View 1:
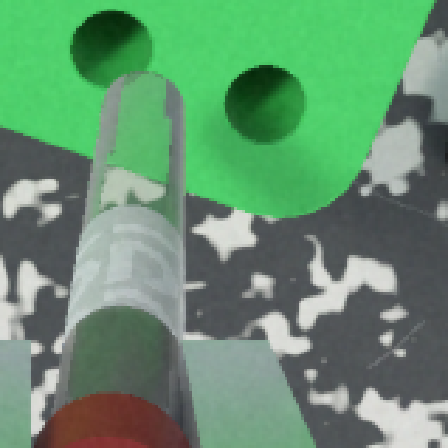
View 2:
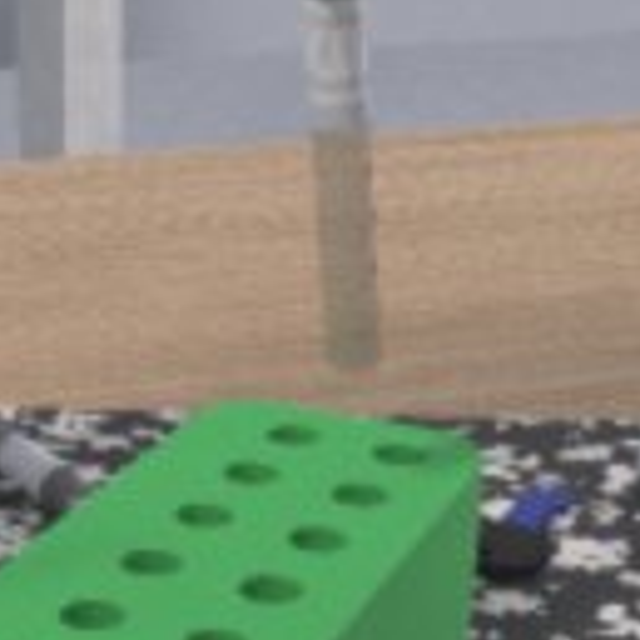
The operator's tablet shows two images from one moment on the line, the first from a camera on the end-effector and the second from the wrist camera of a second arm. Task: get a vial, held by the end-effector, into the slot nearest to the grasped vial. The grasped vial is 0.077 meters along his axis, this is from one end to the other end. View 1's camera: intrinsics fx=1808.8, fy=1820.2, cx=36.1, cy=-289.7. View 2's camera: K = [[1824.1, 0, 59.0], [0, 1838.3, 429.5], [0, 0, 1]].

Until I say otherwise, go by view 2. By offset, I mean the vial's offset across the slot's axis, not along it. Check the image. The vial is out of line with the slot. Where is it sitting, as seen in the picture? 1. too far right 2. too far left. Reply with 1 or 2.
2
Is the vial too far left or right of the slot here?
left
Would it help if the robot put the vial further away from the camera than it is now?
No
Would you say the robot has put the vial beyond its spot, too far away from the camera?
Yes
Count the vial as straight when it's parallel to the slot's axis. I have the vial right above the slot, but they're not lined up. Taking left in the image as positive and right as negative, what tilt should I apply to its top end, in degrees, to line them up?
-6°
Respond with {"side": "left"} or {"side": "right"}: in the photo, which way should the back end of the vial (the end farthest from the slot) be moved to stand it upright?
{"side": "right"}
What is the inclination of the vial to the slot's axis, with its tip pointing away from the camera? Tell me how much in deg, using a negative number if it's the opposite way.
5
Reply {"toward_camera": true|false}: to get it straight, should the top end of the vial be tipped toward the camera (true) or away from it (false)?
{"toward_camera": false}
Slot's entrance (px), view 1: (111, 50)
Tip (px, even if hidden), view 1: (143, 109)
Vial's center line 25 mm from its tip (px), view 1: (136, 199)
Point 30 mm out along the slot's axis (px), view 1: (124, 171)
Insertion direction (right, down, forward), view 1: [0.00, -0.20, 0.98]
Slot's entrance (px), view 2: (360, 493)
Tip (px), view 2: (353, 362)
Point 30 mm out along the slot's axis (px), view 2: (371, 309)
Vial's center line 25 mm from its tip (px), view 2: (344, 206)
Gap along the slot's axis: 20.6 mm
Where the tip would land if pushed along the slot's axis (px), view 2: (346, 487)
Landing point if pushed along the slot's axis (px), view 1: (133, 32)
